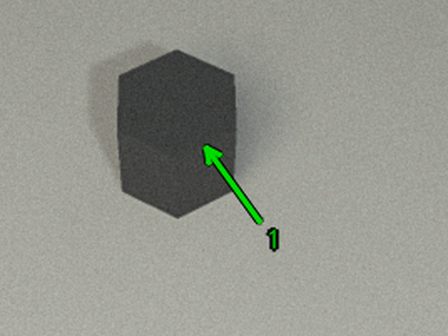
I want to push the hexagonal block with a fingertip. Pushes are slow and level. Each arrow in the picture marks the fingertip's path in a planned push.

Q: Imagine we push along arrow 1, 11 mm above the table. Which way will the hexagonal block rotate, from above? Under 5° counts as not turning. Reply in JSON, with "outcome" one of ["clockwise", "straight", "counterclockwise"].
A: {"outcome": "counterclockwise"}
